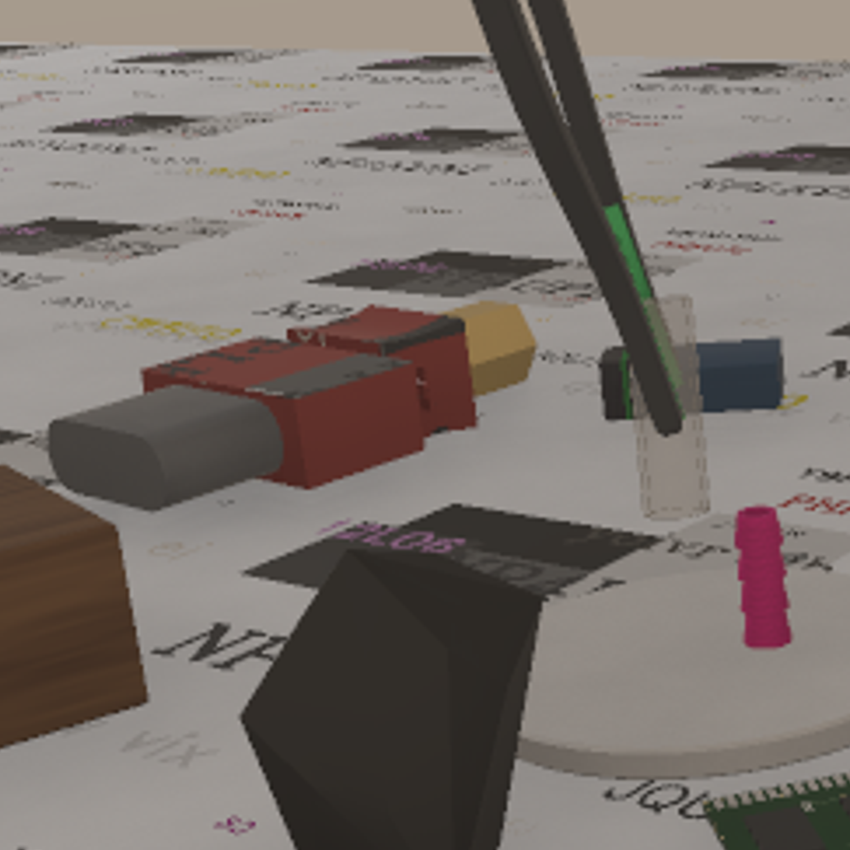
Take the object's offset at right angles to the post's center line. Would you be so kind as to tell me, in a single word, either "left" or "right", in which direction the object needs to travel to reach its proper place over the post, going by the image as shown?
right
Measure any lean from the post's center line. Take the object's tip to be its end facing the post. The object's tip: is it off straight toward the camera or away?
Toward, by 8°.
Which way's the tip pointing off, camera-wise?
Toward the camera.
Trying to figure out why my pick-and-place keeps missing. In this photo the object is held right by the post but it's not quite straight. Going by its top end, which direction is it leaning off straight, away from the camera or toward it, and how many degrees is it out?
Away from the camera, 8°
